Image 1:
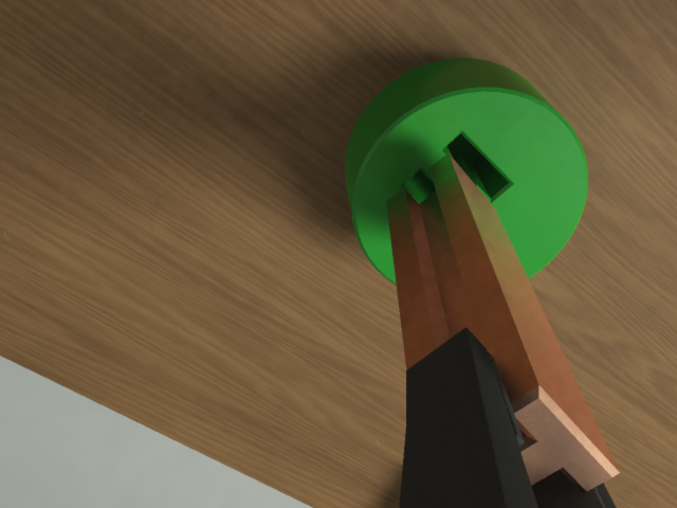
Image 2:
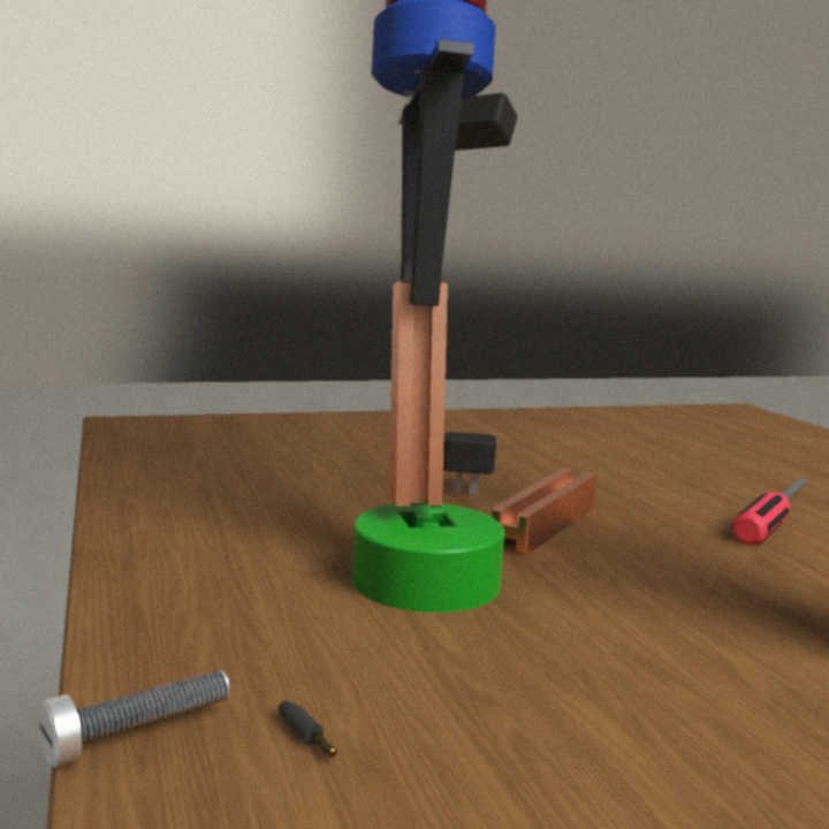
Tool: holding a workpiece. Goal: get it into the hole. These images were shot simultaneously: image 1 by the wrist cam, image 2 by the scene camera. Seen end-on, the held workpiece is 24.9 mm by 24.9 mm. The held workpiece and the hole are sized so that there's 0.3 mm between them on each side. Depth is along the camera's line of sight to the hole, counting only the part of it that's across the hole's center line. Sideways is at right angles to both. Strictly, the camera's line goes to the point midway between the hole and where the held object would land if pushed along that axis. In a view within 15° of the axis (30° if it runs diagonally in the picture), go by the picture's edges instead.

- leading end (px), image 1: [440, 203]
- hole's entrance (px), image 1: [456, 185]
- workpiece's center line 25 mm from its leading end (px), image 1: [450, 237]
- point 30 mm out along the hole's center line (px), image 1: [478, 230]
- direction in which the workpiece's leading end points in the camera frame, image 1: [0.01, -0.46, 0.89]
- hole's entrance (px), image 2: [427, 518]
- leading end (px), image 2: [415, 503]
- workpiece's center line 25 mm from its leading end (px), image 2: [415, 457]
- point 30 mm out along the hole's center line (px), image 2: [430, 465]
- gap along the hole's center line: 7.9 mm
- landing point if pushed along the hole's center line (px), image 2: [414, 517]
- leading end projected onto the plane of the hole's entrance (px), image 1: [435, 192]
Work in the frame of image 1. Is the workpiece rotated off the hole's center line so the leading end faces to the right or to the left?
right
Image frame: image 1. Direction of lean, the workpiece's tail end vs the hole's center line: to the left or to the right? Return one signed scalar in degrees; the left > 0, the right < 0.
2
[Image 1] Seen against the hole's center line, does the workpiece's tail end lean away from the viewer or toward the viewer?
toward
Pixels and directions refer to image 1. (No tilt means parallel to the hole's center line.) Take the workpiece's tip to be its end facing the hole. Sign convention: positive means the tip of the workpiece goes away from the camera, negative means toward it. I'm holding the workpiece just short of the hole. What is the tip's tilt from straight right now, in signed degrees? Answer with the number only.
6
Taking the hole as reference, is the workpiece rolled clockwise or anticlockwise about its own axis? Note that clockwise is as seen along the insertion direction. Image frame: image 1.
clockwise
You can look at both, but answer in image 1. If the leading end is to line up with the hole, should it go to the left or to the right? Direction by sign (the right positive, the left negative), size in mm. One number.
7.2
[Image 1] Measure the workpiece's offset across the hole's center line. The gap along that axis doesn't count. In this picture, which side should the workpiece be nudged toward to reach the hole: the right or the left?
It should be nudged toward the right.
